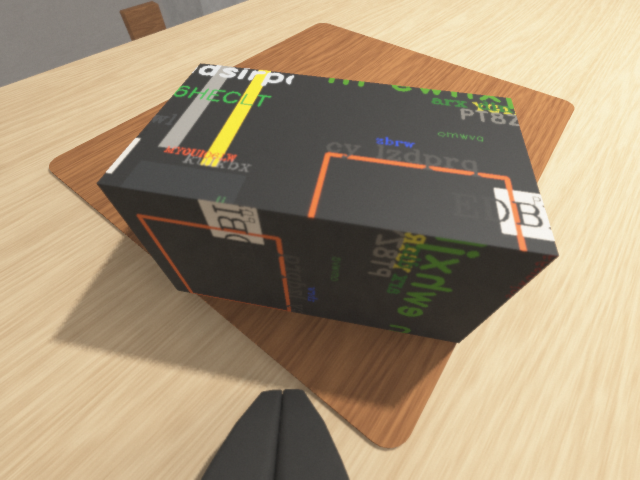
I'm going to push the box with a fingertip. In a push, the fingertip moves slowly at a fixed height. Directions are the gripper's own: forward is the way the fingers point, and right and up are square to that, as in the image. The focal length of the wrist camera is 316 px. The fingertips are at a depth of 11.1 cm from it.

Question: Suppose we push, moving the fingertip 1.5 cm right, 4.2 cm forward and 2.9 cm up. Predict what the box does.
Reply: It slides along with almost no turn.

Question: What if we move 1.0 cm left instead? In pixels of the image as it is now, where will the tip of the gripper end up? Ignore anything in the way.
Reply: (254, 397)

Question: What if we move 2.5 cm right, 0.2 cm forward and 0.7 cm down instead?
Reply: (352, 403)

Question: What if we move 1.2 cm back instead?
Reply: (280, 427)

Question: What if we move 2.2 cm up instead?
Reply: (279, 344)
